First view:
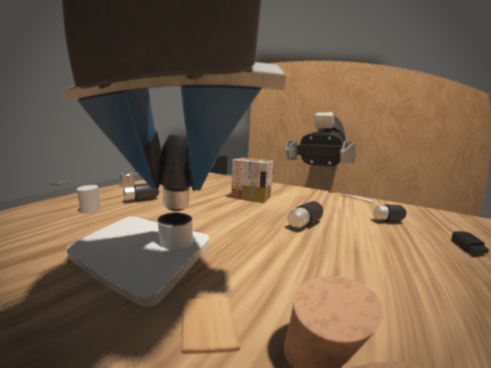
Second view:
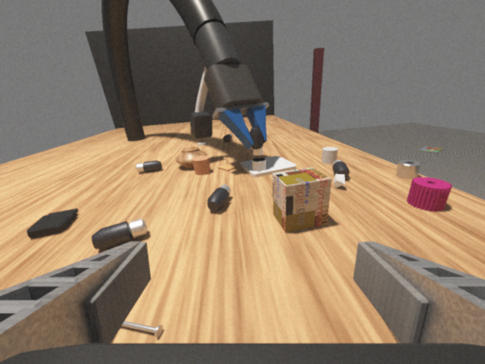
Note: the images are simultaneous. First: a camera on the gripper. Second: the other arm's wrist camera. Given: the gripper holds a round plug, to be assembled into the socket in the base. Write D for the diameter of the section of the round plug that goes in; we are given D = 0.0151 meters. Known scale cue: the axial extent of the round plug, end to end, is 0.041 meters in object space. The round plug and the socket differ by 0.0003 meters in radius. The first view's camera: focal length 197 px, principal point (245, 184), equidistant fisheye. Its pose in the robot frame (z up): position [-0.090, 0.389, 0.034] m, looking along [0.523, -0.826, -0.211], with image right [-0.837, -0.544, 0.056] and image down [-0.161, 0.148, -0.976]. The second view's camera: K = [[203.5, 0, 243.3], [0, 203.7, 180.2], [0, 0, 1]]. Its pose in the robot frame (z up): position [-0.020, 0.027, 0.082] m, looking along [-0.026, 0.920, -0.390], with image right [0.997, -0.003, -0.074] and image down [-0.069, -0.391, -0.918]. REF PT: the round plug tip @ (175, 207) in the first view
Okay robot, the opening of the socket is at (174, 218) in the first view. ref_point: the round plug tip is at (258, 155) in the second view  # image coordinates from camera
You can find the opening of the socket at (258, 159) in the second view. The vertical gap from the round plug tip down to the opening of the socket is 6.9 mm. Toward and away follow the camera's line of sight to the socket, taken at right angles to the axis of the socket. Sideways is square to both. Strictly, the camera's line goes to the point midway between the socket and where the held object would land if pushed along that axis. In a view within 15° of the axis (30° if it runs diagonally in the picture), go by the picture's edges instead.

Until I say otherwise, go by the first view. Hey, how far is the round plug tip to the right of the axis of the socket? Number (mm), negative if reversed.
0.8

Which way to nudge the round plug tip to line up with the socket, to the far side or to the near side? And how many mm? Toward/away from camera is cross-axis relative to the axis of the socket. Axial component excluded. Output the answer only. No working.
0.4 mm to the far side

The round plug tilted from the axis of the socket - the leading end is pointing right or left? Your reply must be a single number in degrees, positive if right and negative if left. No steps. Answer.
-4.1

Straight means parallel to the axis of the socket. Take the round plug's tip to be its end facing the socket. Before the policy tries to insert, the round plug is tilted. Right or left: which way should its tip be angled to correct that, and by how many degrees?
Right, 4.1 degrees

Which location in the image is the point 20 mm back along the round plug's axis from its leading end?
(177, 173)

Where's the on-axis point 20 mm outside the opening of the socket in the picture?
(173, 185)

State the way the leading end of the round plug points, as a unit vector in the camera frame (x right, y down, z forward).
[-0.13, 0.97, 0.21]

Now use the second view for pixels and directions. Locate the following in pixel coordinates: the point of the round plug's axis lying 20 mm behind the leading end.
(256, 142)

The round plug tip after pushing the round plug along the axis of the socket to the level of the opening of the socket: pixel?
(258, 159)

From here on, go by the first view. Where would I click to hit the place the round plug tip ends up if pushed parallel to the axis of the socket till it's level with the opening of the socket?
(176, 218)

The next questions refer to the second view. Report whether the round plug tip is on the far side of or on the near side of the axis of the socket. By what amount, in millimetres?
0.5 mm to the near side
